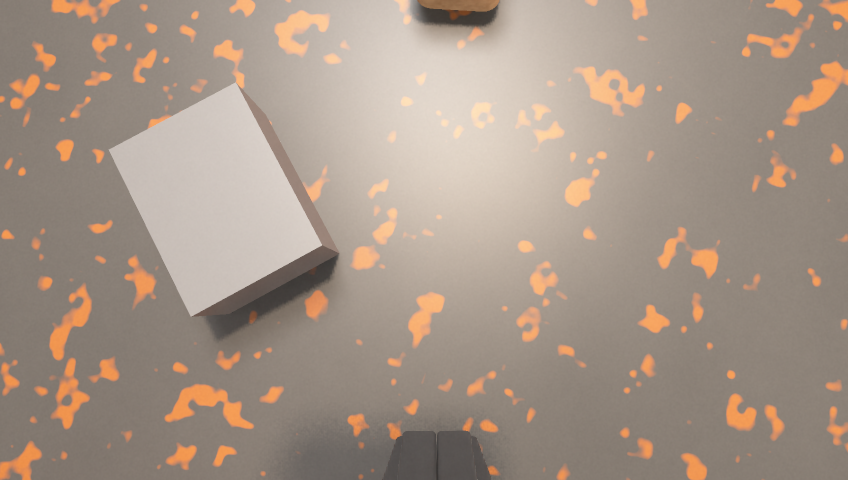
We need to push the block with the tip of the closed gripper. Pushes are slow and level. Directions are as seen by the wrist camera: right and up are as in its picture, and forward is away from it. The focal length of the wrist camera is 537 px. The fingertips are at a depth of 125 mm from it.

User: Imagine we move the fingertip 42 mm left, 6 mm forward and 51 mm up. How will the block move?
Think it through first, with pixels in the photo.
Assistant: The push goes from [436, 479] to [265, 258].
In the photo, it goes mostly up.
The center of mass is at [232, 205]. Projected to the push's height, it's at [226, 202].
The push's line passes through the center of mass.
Pushing up, through the center of mass, slides it with almost no turn.
Answer: It slides along with almost no turn.
